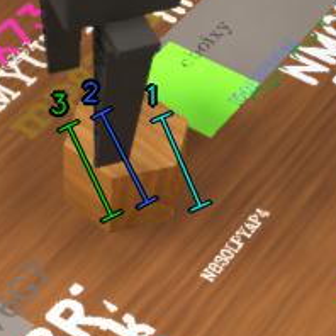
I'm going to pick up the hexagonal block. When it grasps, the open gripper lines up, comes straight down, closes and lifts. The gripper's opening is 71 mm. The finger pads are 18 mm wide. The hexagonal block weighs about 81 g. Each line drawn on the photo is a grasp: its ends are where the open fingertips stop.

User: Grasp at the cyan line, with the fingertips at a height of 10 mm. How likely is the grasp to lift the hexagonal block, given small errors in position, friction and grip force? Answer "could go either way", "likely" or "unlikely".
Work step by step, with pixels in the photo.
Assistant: Open fingertips: [161, 117] and [200, 206]
Way in: clear.
The fingers overlap it by 33 mm from their tips.
They meet a corner or a slope.
That's too steep for friction to hold.
Answer: unlikely
